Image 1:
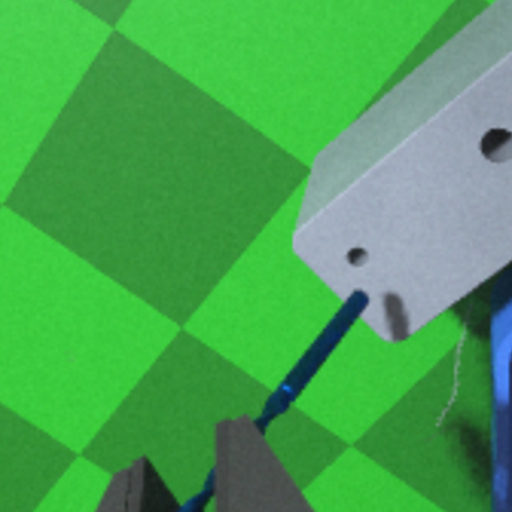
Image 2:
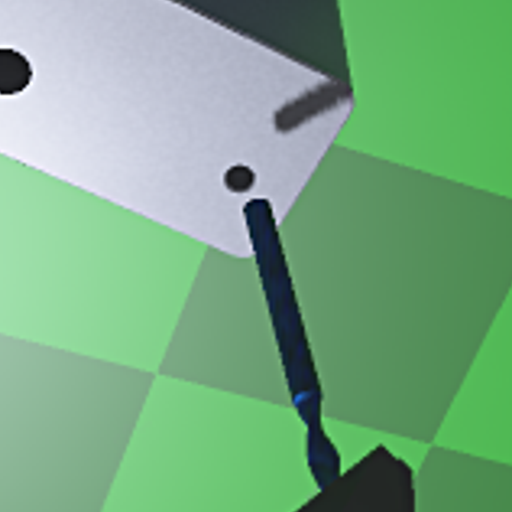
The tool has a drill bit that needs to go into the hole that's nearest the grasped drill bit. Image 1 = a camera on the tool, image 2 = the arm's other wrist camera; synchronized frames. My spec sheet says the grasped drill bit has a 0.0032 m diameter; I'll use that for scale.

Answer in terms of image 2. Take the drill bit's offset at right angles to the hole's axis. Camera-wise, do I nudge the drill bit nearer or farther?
farther
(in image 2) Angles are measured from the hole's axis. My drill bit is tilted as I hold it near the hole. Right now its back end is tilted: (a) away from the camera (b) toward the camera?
a
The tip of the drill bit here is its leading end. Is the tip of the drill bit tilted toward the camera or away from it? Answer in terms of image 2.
toward
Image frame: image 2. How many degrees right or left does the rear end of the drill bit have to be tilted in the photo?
10° left.
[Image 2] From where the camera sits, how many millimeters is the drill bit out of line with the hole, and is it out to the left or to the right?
1.8 mm, to the right
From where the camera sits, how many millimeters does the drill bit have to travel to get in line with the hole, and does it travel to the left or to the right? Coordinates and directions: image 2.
1.8 mm, to the left
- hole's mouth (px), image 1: (358,258)
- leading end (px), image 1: (361,297)
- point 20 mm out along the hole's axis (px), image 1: (349,319)
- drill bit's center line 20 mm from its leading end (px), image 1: (305,368)
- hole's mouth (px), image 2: (240,178)
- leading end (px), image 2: (256,205)
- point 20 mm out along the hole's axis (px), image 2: (240,272)
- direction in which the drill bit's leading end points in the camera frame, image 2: [-0.26, -0.67, 0.69]
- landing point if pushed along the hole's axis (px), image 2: (255,166)
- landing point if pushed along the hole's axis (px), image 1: (364,270)
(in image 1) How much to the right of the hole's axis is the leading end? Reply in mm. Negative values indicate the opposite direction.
1.3
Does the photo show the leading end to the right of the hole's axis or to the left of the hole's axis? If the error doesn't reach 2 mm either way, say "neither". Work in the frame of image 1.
neither
